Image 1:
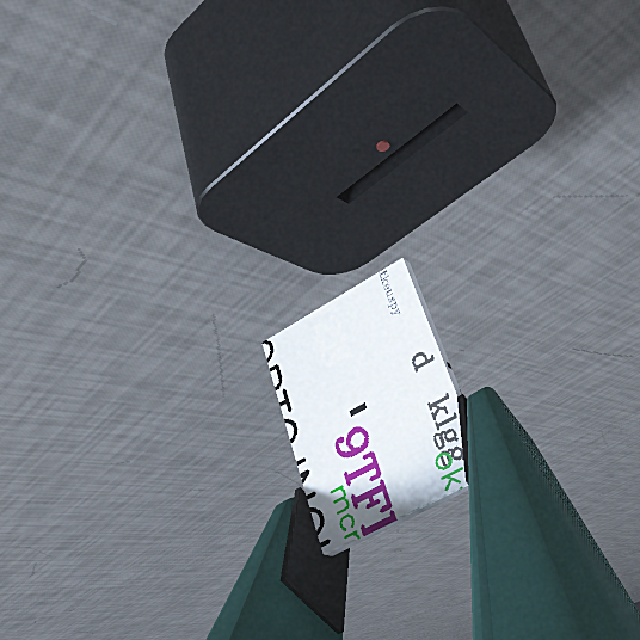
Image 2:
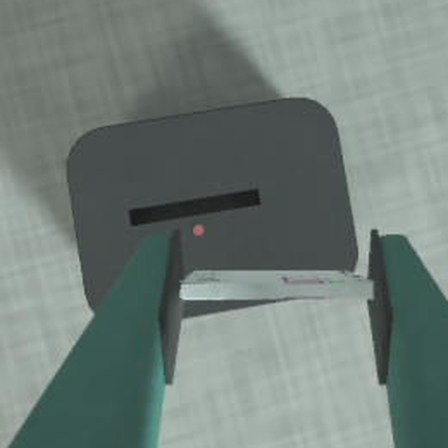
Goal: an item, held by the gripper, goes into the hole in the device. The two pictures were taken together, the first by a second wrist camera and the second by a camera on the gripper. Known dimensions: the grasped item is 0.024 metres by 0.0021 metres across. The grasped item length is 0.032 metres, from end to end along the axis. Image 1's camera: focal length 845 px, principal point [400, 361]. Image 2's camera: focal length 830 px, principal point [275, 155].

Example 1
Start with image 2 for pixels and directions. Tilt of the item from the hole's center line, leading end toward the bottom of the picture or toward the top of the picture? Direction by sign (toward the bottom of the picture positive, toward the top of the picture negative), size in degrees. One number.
1
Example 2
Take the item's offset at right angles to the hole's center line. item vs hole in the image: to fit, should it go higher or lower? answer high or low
high
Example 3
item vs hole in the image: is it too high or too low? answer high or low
low
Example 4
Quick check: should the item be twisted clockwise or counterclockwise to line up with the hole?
counterclockwise
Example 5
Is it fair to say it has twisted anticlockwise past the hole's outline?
No
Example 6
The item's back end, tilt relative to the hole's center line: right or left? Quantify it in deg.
left, 2 deg
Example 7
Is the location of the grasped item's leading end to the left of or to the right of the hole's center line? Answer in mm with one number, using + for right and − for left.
12.7
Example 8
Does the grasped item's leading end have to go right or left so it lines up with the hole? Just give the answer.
left
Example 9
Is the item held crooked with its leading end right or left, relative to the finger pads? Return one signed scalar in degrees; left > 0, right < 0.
2
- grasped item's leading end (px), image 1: [333, 302]
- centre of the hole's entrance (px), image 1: [399, 156]
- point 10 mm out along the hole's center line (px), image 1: [417, 205]
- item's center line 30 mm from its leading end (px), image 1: [401, 502]
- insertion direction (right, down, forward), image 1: [-0.27, -0.86, 0.44]
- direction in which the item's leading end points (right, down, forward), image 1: [-0.31, -0.85, 0.43]
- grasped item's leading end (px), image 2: [269, 276]
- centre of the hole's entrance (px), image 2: [194, 207]
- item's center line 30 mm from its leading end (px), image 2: [276, 289]
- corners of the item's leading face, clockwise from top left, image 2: [195, 270], [344, 270], [344, 283], [195, 283]
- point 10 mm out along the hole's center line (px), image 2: [193, 207]
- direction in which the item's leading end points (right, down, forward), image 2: [-0.03, 0.09, 0.99]
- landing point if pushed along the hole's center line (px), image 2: [261, 266]
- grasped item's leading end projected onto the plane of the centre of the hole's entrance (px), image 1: [294, 163]
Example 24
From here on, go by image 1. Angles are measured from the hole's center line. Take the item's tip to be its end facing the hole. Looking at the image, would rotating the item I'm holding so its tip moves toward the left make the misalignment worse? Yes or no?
Yes
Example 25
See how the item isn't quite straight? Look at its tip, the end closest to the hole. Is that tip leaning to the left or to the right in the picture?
Left
